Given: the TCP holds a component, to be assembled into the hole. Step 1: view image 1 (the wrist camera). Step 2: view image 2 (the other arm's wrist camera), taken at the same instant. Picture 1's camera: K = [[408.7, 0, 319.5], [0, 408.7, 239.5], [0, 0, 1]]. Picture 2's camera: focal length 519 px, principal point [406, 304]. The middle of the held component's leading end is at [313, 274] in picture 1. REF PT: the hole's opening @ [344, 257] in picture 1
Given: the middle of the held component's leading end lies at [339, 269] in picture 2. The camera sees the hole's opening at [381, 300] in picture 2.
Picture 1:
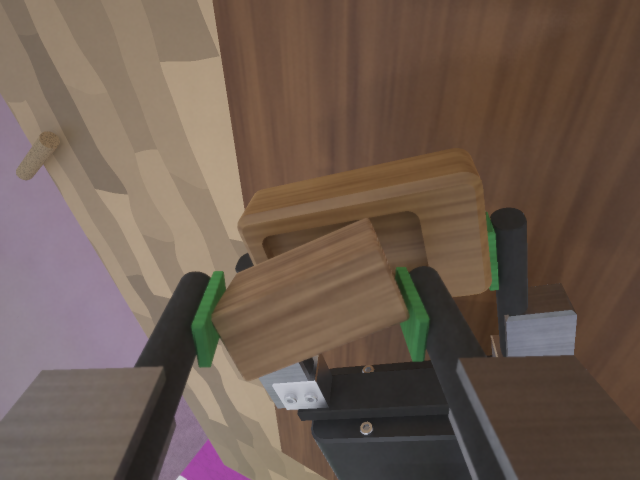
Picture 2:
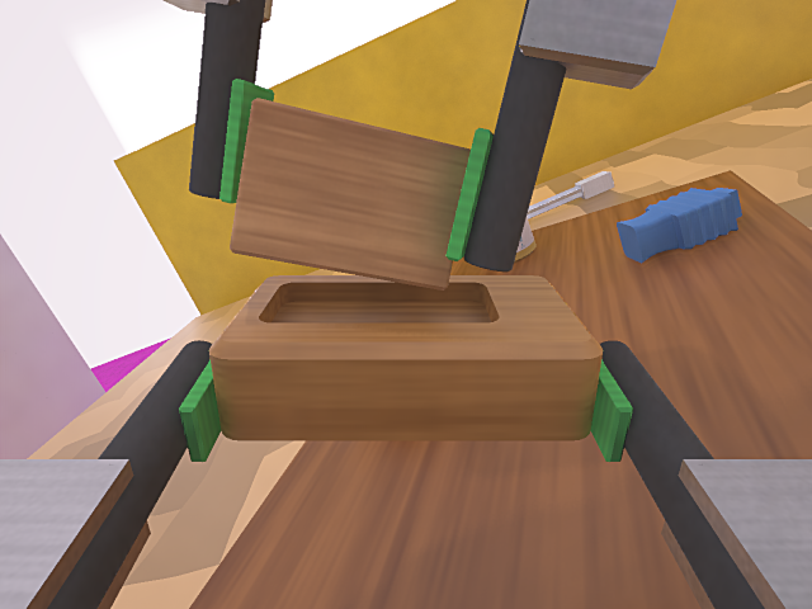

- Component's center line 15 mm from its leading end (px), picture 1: [310, 300]
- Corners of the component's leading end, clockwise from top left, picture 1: [237, 274], [366, 219], [390, 274], [265, 325]
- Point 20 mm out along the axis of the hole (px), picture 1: [335, 313]
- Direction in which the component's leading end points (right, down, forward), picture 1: [0.03, -0.28, 0.96]
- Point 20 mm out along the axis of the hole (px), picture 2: [379, 186]
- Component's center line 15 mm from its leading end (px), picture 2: [355, 183]
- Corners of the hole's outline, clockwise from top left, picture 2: [282, 281], [484, 281], [502, 323], [254, 323]
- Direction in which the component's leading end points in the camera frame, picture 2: [-0.19, 0.98, 0.10]
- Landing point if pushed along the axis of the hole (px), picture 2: [341, 299]
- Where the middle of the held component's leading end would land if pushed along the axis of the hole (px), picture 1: [317, 260]
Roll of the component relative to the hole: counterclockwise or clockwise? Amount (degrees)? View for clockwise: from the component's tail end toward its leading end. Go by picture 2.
9 deg counterclockwise
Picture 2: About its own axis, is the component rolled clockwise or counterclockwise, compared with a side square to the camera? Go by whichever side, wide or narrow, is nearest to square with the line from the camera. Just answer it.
Counterclockwise
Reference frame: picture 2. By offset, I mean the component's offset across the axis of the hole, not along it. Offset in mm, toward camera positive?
-1.1 mm
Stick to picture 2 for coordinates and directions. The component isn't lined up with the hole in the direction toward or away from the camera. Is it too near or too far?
Too far
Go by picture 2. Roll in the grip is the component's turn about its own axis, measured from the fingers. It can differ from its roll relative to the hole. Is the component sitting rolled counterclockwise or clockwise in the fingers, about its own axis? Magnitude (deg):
24 deg counterclockwise
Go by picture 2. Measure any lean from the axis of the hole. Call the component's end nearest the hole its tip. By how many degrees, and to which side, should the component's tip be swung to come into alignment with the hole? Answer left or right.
12 degrees, right
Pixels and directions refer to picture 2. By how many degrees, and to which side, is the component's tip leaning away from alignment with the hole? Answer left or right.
12 degrees, left
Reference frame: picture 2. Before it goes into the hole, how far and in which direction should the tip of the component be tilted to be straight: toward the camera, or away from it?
14° away from the camera
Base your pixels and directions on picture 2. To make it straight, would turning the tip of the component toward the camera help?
No
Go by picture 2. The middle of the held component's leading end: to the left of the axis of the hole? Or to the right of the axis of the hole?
Left
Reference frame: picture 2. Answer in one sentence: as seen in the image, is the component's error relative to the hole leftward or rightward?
Its error is leftward.
